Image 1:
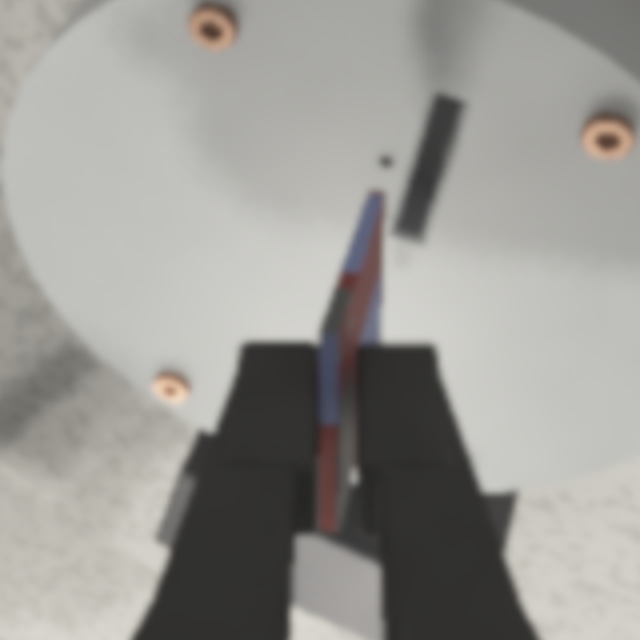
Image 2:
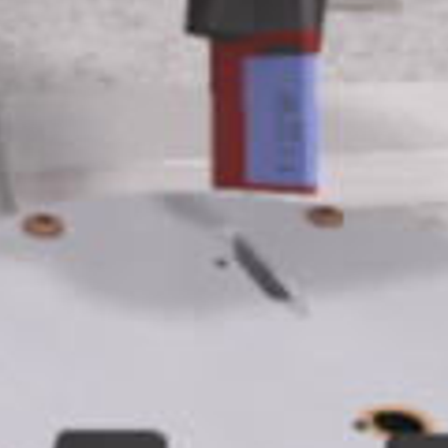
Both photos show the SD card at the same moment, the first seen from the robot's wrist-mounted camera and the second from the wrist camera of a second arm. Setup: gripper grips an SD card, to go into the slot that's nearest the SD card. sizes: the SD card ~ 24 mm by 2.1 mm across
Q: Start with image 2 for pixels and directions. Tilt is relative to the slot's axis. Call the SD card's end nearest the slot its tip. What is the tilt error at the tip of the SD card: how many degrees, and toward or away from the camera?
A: 17.1° toward the camera
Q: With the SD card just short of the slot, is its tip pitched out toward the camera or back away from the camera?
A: Out toward the camera
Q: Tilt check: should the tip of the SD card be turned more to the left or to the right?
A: left
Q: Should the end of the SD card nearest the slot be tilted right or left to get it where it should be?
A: left
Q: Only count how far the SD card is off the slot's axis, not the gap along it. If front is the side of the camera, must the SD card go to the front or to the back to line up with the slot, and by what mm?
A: To the back, 6.5 mm.
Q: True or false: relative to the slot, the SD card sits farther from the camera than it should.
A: False
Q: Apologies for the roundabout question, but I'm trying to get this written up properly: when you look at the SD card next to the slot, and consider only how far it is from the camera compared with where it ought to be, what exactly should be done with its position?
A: Move it farther from the camera
